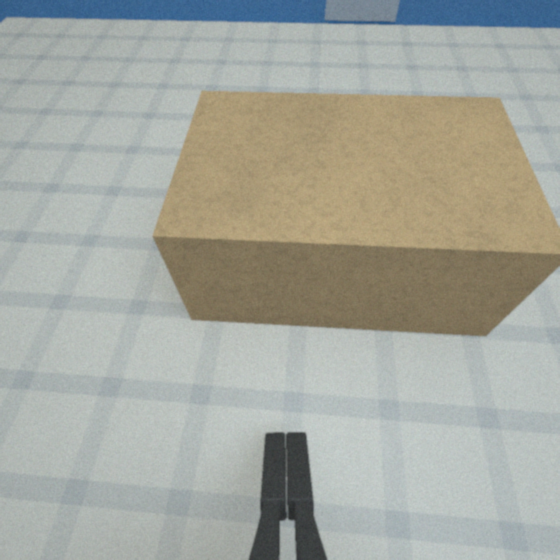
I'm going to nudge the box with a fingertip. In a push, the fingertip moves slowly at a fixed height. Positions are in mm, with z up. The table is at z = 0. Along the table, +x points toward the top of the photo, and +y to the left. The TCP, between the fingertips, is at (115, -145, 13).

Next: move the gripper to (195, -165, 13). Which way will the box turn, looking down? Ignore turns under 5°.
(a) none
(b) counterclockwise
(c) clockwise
a

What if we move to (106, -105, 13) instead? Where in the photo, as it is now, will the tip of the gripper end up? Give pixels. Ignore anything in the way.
(184, 465)

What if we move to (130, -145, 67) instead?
(284, 357)

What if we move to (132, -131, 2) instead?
(255, 404)
